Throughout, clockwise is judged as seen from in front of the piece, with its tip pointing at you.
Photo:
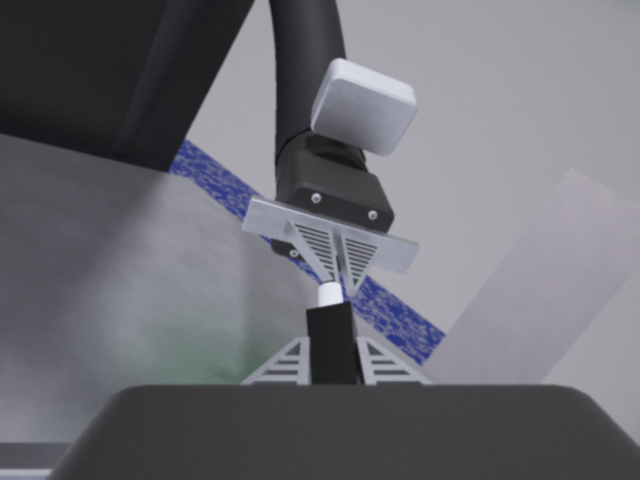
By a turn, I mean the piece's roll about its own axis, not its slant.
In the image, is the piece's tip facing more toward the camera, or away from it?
Away
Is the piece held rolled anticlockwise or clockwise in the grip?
Clockwise
